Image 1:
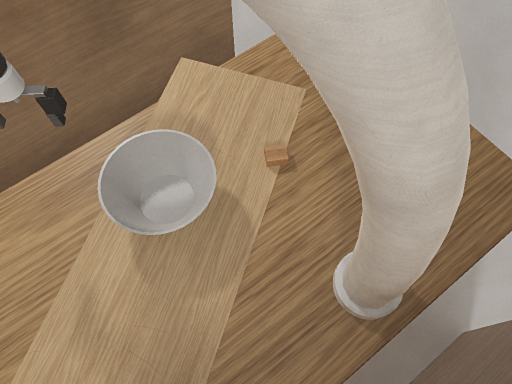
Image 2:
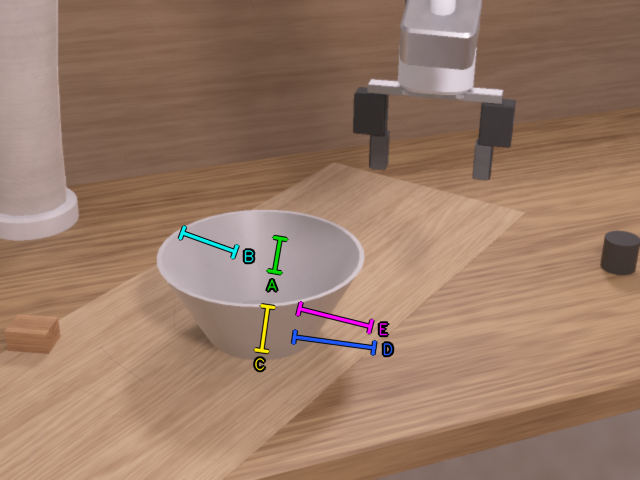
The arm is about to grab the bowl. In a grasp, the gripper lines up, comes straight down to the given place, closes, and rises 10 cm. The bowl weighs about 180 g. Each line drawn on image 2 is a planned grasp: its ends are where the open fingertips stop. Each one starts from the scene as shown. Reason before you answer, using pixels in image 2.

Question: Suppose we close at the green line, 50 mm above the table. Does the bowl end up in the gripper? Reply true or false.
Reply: Open fingertips: (274, 271) and (280, 238)
Way in: a finger hits the bowl at (287, 213).
Answer: false

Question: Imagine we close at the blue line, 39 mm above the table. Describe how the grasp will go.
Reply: Open fingertips: (294, 337) and (373, 347)
Way in: a finger hits the bowl at (284, 305).
Answer: A finger hits the bowl on the way in.
